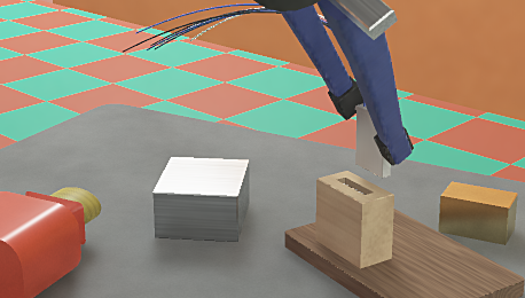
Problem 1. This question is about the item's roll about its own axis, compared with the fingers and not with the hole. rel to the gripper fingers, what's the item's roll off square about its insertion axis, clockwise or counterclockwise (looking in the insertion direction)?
clockwise

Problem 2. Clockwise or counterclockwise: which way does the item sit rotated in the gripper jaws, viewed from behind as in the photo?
Clockwise

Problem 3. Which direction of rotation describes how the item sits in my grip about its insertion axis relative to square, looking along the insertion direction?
Clockwise

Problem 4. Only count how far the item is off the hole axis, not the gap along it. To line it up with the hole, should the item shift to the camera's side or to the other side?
the camera's side

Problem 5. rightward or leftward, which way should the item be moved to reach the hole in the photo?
leftward

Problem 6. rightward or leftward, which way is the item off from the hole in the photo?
rightward
